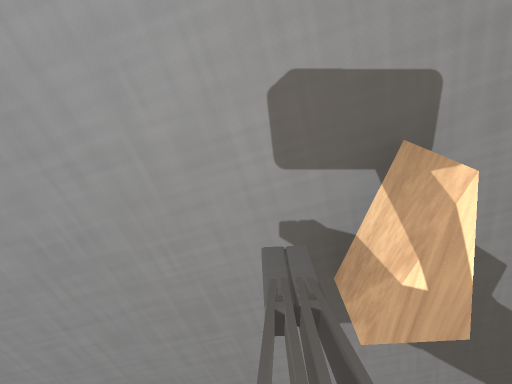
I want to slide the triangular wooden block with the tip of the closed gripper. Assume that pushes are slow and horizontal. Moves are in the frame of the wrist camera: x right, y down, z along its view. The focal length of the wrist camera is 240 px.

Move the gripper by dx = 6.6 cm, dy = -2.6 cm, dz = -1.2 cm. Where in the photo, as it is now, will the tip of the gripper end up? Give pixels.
(475, 189)

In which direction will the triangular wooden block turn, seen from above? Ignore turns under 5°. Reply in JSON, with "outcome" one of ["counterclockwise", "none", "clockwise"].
{"outcome": "clockwise"}
